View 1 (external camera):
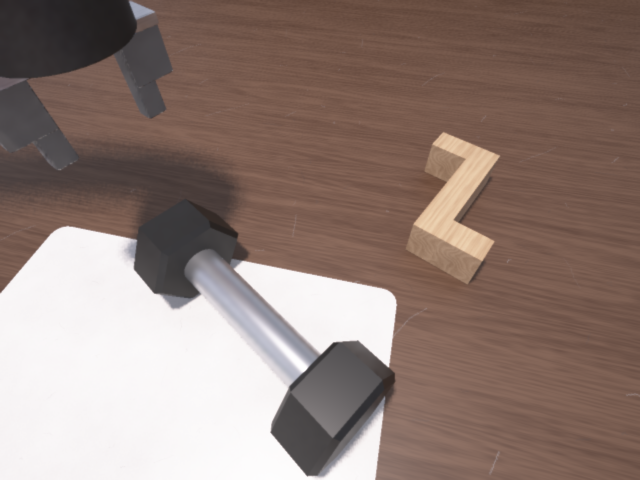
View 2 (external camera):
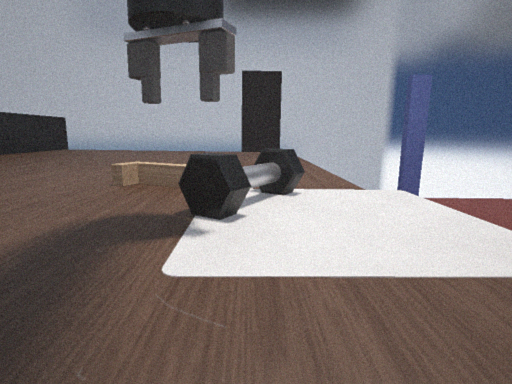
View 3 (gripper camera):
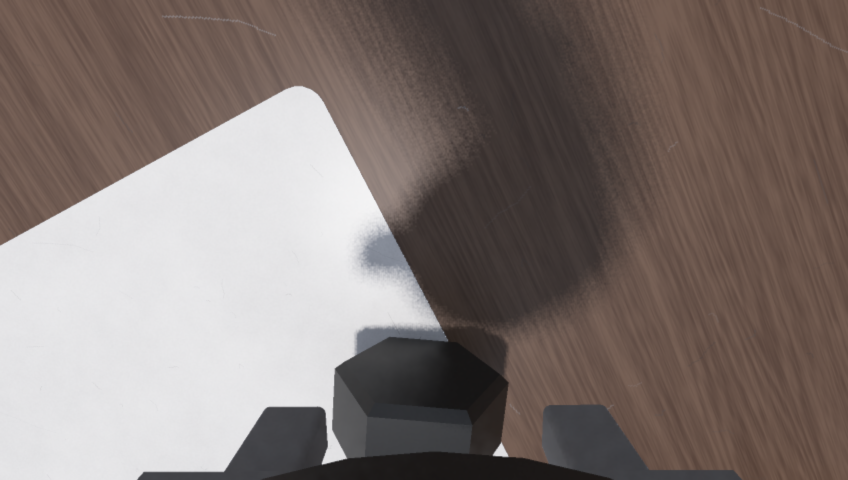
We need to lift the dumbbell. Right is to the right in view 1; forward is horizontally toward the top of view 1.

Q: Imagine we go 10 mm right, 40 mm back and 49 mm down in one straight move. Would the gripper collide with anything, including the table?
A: Yes.
